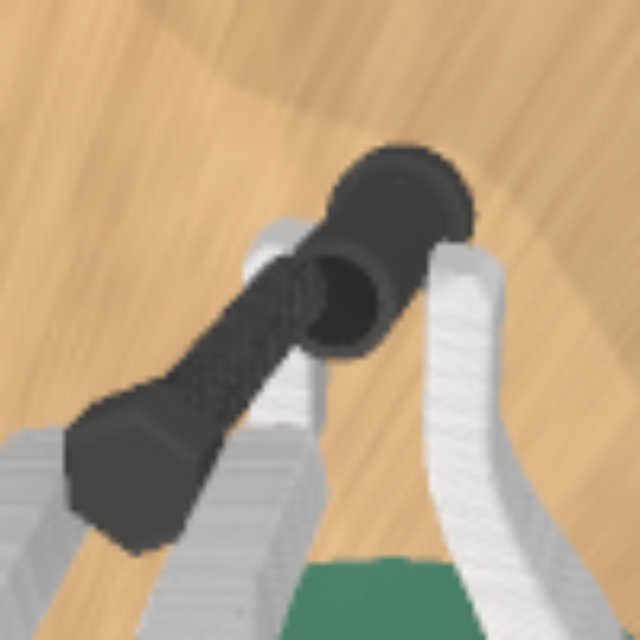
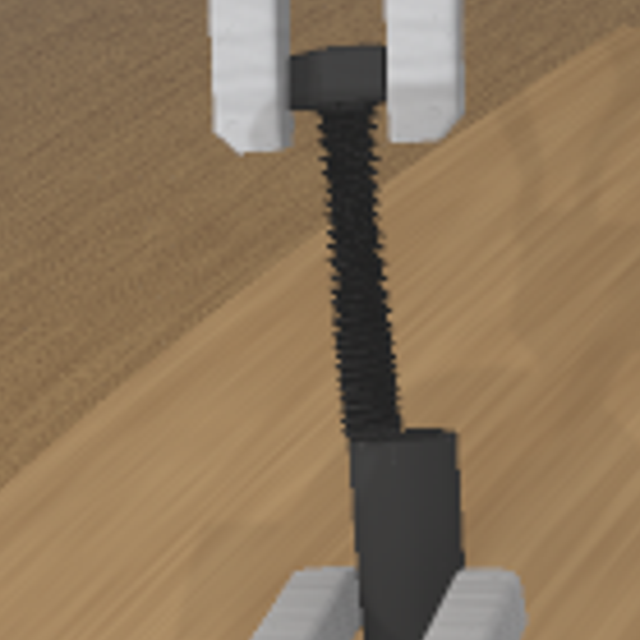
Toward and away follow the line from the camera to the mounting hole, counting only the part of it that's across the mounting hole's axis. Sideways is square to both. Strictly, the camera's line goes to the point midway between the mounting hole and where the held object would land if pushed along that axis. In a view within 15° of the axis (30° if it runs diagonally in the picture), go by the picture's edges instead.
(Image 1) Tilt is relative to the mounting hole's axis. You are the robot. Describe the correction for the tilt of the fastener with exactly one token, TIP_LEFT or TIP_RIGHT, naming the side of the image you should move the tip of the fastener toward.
TIP_LEFT

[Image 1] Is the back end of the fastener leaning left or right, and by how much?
Left, 3°

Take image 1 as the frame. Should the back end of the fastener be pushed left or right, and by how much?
Right, 3°

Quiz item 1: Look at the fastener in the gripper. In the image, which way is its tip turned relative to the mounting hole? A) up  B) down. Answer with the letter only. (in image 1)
A

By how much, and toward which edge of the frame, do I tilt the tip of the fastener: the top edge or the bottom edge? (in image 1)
3° toward the bottom edge

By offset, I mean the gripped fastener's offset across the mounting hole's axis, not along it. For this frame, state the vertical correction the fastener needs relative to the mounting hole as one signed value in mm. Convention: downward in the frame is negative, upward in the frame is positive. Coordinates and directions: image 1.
-1.3 mm

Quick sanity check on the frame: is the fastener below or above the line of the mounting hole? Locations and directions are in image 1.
Above

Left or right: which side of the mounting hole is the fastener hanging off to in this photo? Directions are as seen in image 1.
left

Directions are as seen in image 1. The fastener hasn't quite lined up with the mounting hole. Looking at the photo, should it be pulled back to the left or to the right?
It should be pulled back to the right.

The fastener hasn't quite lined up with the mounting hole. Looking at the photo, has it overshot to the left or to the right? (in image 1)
It has overshot to the left.
